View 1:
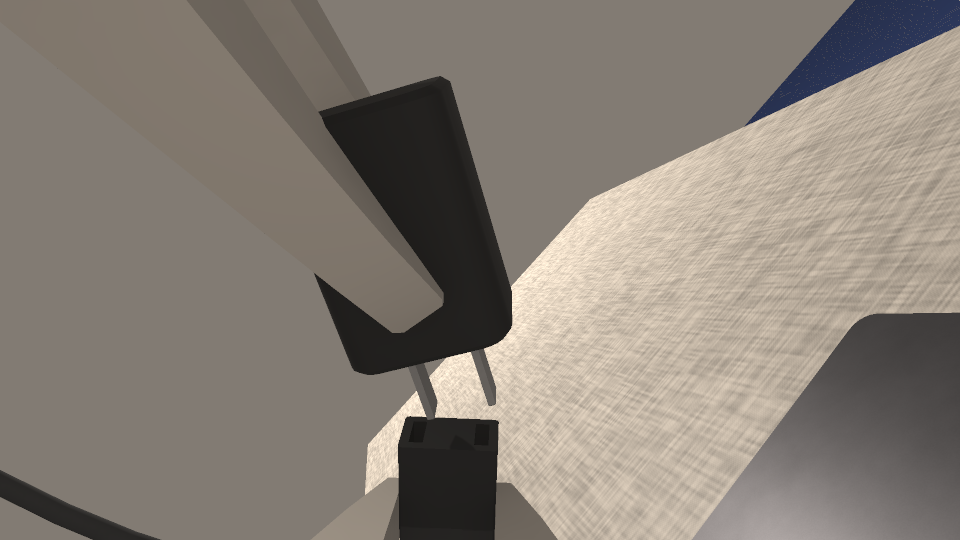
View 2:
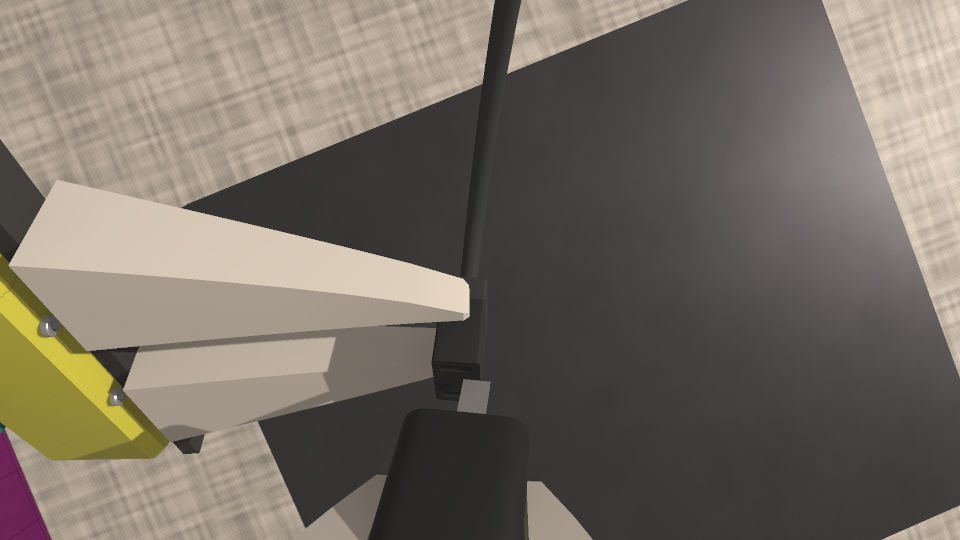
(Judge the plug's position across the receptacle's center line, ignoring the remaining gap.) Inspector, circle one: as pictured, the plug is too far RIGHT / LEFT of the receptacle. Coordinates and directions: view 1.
Right
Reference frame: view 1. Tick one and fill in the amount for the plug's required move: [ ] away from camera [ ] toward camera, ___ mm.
Toward camera, 5 mm
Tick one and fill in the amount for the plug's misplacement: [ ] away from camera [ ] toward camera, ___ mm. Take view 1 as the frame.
Away from camera, 5 mm
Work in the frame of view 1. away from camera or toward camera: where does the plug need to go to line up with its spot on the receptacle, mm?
toward camera, 5 mm
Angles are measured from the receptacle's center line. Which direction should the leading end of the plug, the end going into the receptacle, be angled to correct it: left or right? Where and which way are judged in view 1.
left
